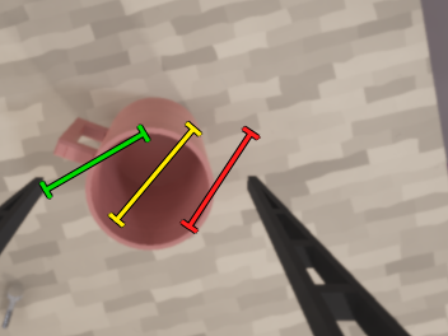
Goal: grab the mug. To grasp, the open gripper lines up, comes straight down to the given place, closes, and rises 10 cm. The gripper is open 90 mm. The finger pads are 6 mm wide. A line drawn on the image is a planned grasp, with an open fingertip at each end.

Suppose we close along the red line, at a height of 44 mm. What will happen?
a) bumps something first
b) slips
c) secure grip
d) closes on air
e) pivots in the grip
d
